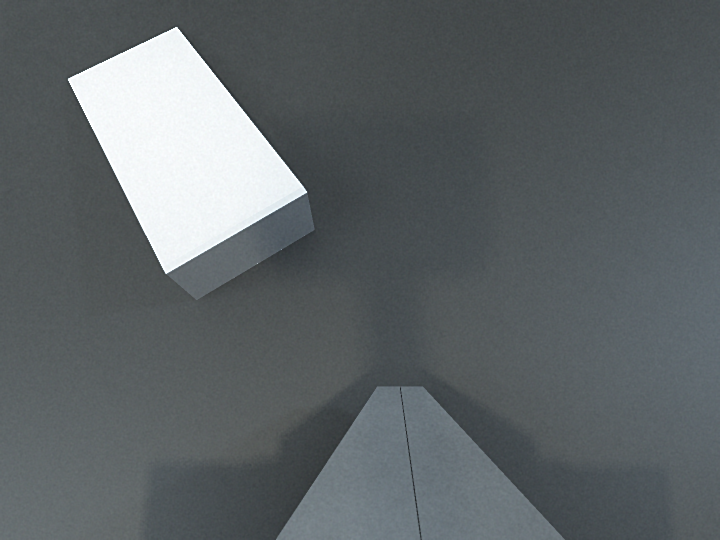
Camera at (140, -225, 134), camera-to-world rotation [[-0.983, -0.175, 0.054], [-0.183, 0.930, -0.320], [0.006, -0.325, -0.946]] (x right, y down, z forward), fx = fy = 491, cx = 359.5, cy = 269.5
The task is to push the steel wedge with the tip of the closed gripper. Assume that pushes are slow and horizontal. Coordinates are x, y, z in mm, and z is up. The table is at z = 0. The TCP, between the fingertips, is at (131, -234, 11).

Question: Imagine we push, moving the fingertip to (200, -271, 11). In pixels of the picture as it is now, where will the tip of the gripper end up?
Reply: (169, 219)

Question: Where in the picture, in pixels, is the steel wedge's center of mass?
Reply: (196, 166)

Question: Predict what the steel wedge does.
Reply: It slides, and turns clockwise by about 20° (seen from above).
